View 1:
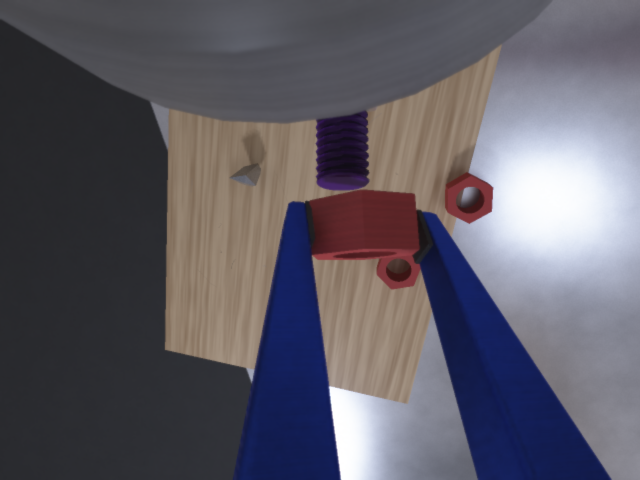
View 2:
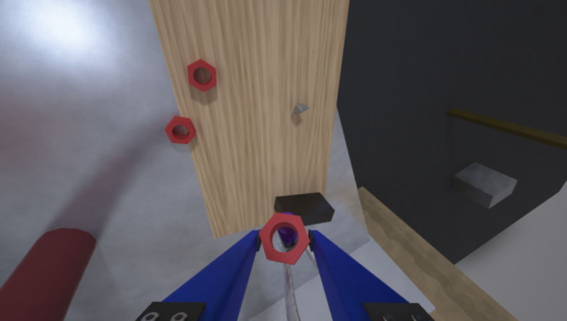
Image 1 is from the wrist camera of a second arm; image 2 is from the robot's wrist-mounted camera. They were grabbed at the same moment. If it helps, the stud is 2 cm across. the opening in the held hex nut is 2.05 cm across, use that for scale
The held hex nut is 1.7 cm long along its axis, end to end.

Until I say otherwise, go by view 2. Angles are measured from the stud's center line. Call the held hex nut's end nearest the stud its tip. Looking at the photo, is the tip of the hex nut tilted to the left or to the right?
To the right.

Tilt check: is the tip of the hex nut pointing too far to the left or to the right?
right

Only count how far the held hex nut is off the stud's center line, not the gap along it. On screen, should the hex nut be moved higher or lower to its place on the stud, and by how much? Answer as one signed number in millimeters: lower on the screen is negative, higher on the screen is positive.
+15.6 mm

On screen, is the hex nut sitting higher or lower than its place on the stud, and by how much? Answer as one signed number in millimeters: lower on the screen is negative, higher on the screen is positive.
-15.6 mm
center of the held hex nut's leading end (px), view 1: (361, 203)
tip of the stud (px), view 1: (342, 184)
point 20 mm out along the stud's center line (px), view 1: (343, 238)
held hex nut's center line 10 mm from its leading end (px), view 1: (363, 233)
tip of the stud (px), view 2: (287, 222)
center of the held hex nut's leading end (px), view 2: (285, 240)
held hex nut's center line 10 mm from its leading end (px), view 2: (284, 238)
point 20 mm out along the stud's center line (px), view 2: (286, 217)
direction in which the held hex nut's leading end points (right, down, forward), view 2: [0.07, 0.49, 0.87]
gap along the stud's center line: 10.8 mm
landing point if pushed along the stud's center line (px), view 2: (285, 242)
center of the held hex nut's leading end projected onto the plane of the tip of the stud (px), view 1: (360, 171)

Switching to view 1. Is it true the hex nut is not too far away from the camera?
Yes
